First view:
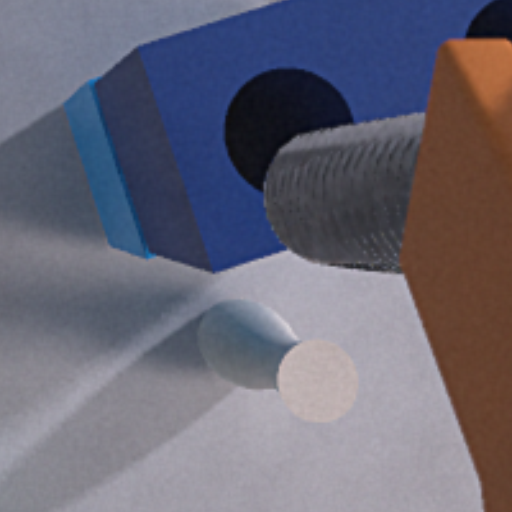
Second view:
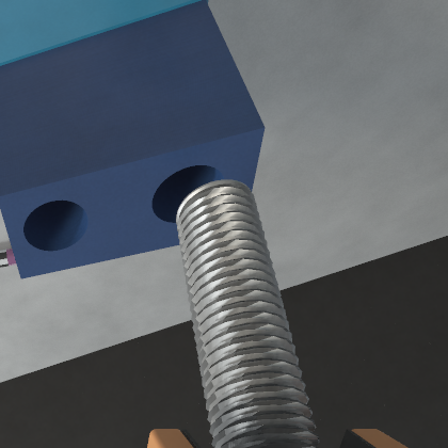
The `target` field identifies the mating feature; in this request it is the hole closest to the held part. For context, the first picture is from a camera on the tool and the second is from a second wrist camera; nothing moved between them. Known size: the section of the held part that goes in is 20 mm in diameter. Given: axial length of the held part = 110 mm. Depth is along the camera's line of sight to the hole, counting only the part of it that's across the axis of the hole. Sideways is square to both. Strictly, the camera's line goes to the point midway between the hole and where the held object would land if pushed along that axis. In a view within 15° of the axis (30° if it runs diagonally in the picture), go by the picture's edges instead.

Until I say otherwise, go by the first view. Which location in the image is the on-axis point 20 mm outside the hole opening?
(324,126)
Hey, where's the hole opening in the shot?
(289,133)
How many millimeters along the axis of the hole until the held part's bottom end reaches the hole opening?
18 mm
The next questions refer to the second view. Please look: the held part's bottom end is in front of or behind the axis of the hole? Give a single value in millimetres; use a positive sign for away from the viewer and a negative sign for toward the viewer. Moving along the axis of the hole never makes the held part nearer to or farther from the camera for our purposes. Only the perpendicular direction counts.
-9
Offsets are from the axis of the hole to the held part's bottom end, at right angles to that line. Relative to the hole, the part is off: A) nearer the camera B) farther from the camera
A
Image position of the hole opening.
(187,195)
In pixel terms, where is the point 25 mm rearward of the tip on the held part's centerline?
(227,275)
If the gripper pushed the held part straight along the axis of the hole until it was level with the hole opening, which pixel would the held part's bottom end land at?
(199,166)
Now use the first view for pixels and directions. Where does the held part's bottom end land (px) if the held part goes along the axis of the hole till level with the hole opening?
(295,197)
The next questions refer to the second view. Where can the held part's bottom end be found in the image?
(213,208)
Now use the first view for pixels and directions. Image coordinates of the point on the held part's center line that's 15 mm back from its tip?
(367,196)
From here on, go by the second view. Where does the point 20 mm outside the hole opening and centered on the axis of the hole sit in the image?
(202,241)
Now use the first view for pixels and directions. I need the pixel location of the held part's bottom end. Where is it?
(326,197)
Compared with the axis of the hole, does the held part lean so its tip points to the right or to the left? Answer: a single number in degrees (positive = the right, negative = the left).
-5
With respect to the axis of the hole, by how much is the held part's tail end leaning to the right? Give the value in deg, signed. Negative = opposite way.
+5
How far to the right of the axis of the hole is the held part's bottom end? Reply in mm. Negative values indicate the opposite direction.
0
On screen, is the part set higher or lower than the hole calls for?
lower
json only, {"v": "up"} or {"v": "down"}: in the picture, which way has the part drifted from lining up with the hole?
{"v": "down"}
